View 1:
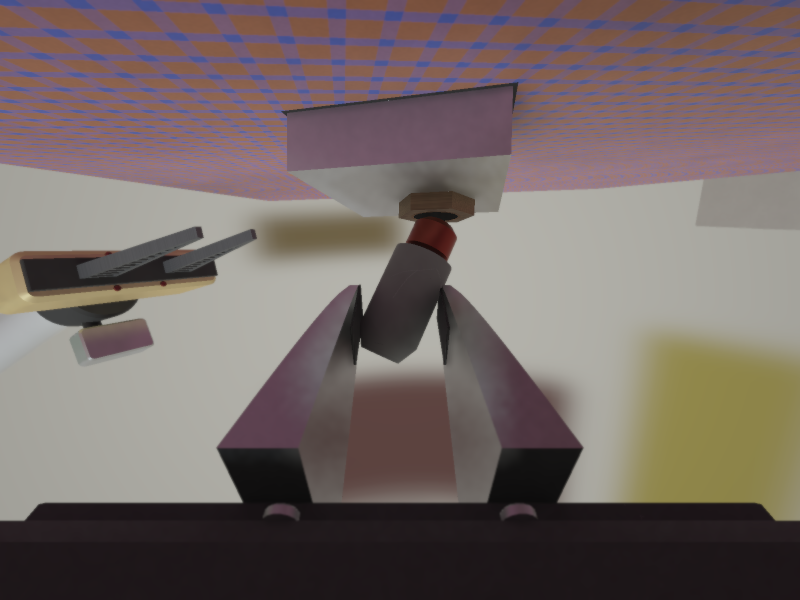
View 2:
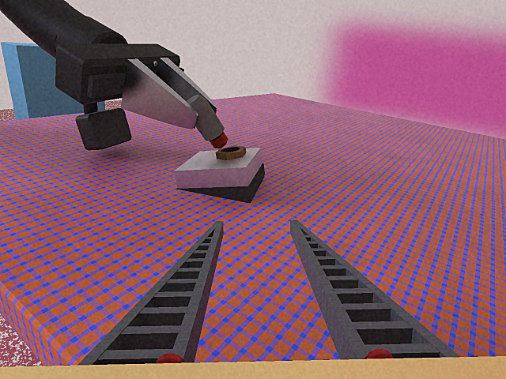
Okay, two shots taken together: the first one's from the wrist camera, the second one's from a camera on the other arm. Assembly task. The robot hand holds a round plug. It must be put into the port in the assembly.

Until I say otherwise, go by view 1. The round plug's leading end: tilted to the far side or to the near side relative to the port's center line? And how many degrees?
Far side, 15°

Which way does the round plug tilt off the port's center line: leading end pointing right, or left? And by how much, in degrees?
Right, 22°

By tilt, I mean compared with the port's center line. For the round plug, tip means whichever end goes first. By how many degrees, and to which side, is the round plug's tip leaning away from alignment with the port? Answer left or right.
22 degrees, right

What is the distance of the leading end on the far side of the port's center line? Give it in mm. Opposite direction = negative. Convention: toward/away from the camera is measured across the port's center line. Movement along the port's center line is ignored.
-9.2

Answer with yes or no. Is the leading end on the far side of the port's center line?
No
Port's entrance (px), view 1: (435, 216)
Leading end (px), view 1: (438, 225)
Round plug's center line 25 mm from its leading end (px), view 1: (411, 285)
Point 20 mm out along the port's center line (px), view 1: (434, 266)
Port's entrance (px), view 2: (230, 149)
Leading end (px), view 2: (221, 144)
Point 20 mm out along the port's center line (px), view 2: (227, 129)
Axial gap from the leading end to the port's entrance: 5.1 mm
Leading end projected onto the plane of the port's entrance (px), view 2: (222, 149)
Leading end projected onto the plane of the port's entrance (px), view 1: (438, 211)
